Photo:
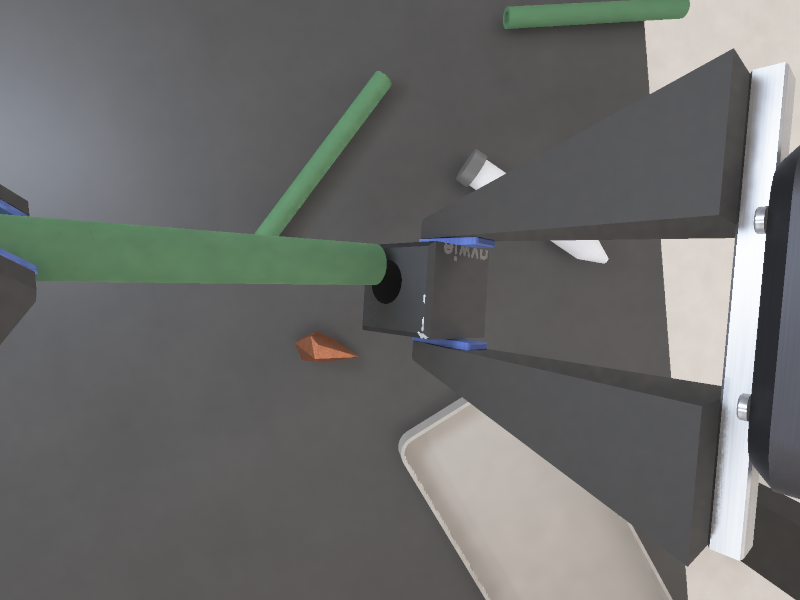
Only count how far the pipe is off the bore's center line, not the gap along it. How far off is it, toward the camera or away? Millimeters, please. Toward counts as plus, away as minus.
-3 mm
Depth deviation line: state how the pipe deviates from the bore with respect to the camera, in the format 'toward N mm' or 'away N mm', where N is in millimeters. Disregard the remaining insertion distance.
away 3 mm
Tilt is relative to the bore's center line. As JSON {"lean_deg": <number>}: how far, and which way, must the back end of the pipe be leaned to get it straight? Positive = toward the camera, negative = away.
{"lean_deg": 6}
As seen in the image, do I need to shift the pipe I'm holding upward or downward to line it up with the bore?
downward
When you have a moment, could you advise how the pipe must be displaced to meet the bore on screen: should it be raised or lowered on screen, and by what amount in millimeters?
Lowered, 5 mm
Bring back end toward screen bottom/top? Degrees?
Toward screen top, 3°
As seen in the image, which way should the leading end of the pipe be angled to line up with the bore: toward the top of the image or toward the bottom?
bottom
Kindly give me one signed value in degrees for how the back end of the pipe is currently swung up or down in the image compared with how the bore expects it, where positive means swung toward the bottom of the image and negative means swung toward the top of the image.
+3°
